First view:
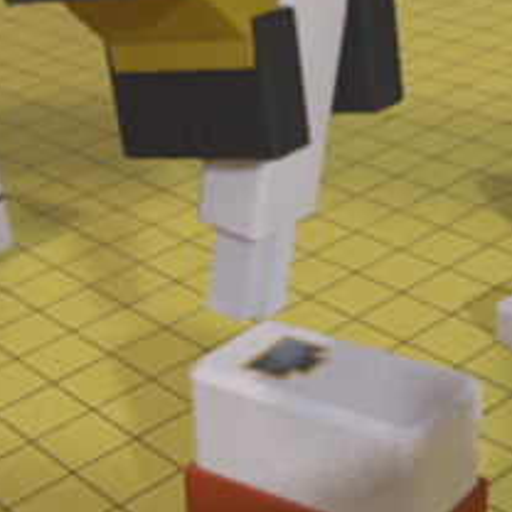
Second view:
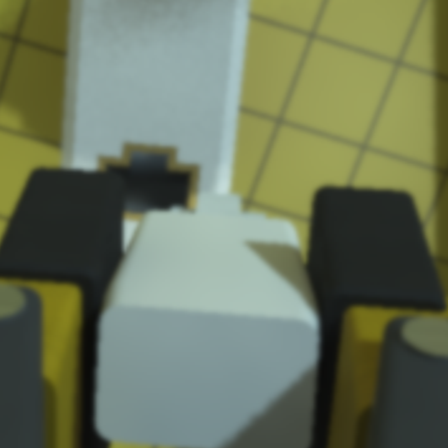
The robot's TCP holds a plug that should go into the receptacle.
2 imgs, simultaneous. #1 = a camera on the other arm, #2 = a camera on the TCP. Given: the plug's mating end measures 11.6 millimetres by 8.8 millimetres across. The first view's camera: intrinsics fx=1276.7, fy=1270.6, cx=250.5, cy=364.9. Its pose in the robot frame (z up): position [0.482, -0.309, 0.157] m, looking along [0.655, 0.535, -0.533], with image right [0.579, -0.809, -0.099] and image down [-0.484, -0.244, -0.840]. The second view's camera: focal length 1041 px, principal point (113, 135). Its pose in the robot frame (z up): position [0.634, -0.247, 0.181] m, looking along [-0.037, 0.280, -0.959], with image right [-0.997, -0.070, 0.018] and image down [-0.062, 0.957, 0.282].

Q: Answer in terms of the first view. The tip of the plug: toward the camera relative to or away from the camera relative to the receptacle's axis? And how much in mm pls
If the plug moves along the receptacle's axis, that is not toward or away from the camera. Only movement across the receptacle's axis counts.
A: toward, 7.5 mm
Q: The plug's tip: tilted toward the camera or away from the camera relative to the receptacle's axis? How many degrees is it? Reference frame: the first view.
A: away, 3°
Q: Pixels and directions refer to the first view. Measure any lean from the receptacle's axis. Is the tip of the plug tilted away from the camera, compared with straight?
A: Yes
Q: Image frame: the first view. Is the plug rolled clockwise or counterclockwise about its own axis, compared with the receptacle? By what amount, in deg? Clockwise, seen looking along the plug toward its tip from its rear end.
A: counterclockwise, 2°
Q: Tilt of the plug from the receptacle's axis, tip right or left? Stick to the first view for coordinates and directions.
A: left
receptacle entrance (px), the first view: (284, 357)
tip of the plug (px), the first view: (245, 303)
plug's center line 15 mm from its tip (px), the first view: (256, 216)
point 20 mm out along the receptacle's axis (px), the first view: (281, 245)
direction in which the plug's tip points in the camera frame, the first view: [-0.11, 0.85, 0.51]
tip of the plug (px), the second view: (216, 236)
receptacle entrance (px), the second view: (146, 191)
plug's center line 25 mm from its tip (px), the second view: (212, 287)
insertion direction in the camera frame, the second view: [0.09, -0.27, 0.96]
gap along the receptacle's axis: 13.6 mm
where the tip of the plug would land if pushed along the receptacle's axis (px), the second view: (215, 200)
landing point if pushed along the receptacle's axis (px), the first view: (248, 380)
